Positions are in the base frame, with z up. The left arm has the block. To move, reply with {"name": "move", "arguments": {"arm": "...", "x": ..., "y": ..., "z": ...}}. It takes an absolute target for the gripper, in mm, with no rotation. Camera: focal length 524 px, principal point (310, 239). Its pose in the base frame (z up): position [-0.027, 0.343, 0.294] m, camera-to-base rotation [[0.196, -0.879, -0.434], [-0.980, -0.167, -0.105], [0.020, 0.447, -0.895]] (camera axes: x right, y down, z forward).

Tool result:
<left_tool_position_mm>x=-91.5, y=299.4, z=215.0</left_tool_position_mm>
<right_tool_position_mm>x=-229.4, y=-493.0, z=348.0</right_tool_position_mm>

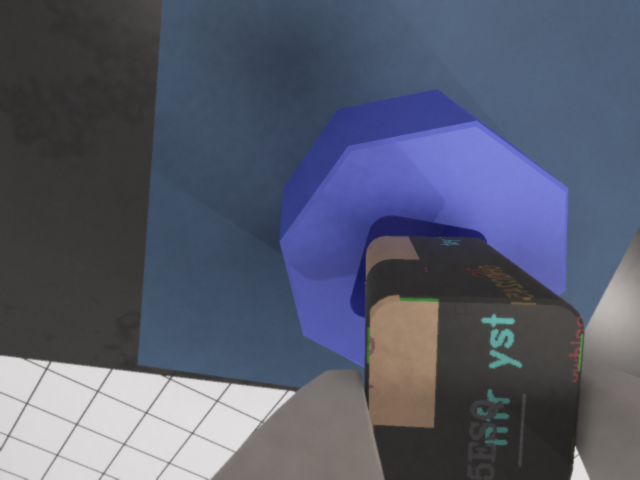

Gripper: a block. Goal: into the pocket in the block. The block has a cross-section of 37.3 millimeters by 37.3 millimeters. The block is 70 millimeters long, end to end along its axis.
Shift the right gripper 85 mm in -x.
{"name": "move", "arguments": {"arm": "right", "x": -314.4, "y": -493.0, "z": 348.0}}
